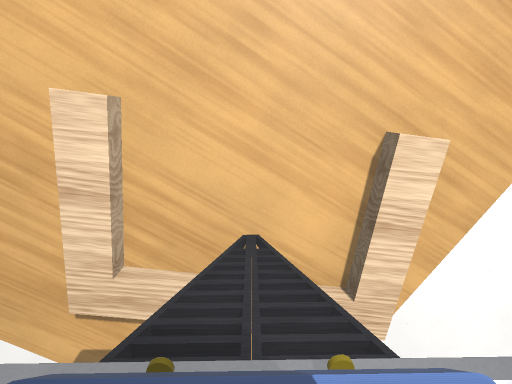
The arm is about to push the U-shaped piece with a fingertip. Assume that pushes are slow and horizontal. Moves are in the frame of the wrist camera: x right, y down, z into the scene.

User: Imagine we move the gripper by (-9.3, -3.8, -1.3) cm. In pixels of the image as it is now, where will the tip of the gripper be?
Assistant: (49, 160)

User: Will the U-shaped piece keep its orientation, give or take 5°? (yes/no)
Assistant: yes

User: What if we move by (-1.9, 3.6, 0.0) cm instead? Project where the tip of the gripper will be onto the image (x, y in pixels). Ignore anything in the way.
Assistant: (213, 308)
